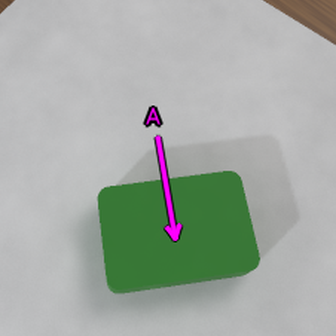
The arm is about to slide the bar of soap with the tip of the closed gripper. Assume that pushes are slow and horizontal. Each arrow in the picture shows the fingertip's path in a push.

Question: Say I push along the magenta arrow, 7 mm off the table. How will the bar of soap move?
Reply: It slides along with almost no turn.

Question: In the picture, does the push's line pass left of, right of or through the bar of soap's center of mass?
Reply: Through it

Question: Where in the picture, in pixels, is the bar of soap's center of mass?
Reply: [174, 231]

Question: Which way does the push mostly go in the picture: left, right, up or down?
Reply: down

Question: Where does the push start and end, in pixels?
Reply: From [158, 137] to [175, 238]
